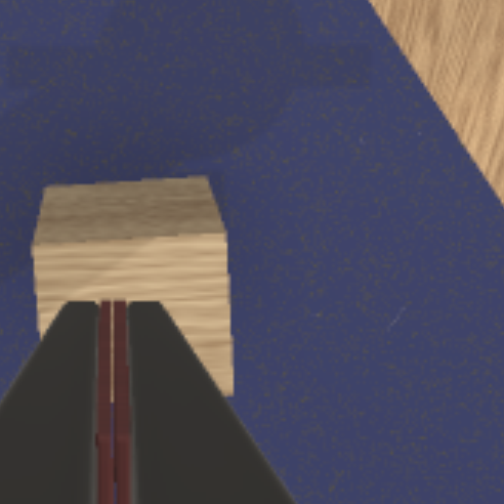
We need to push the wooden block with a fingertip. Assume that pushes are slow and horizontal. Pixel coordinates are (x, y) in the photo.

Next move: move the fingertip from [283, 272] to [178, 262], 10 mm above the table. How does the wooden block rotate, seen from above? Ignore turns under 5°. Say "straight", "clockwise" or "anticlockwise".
straight
